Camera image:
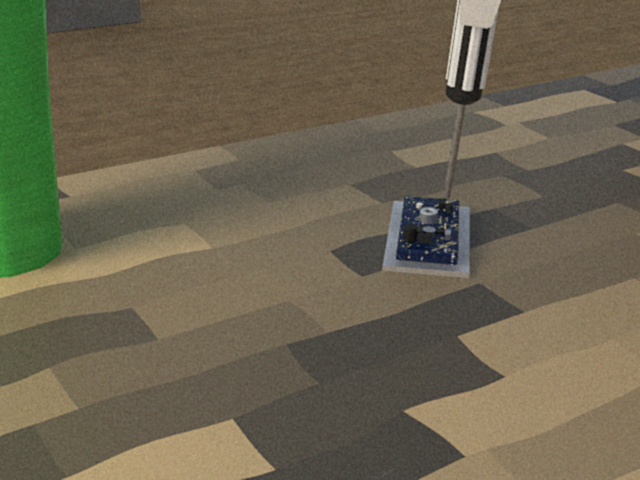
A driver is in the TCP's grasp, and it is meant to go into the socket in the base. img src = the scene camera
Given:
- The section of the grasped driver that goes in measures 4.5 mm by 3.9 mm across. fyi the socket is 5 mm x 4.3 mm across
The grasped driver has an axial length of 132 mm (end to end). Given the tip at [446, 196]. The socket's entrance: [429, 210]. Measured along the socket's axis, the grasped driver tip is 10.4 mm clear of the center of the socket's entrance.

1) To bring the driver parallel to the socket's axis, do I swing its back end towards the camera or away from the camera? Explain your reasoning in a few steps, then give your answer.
Tip at [446, 196]
50 mm back along its center line: [459, 118]
If it were straight, that would be at [454, 115]
The difference has a component of 2.5 px towards the camera
At about 0.59 px/mm, that's 2.5 / 0.59 = 4.2 mm
Its back end leans asin(4.2 / 50) = 5° that way, so its tip points away from the camera
Final answer: Away
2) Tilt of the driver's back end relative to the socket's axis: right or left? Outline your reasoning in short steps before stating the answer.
Tip at [446, 196]
50 mm back along its center line: [459, 118]
If it were straight, that would be at [454, 115]
The difference has a component of 5.4 px right
At about 1.8 px/mm, that's 5.4 / 1.8 = 3.0 mm
Its back end leans asin(3.0 / 50) = 3° that way, so its tip points left
Final answer: Right
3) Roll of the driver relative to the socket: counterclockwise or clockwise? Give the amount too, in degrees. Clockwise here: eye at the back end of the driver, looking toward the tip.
Can't tell exactly from this view: somewhere between 19° clockwise and 42° counterclockwise. I'd look again from closer, or from another side.
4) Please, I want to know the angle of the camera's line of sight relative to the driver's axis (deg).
62°
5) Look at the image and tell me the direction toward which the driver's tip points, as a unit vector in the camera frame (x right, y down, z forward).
[-0.07, 0.85, 0.53]
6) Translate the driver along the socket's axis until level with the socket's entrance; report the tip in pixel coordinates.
[445, 212]
